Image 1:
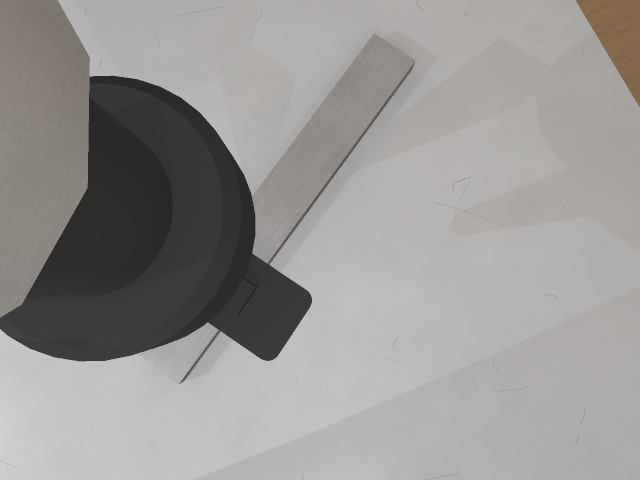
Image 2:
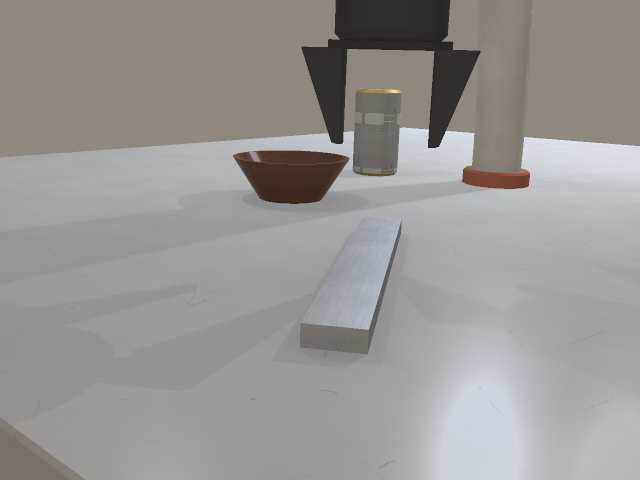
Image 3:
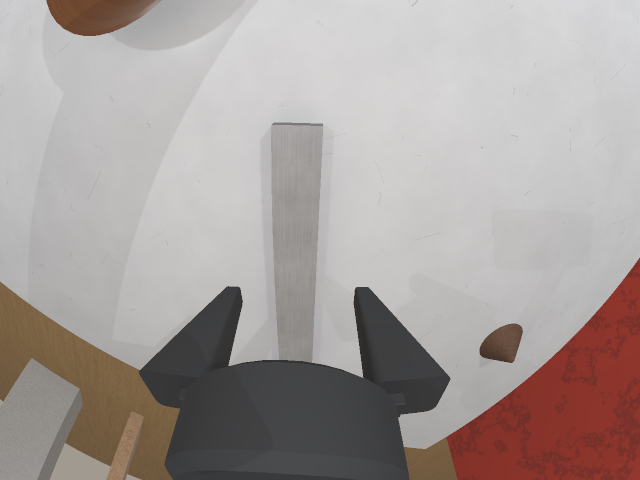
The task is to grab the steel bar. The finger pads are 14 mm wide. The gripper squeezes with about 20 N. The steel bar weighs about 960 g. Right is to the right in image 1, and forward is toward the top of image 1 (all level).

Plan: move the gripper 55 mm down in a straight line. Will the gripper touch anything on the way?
No.
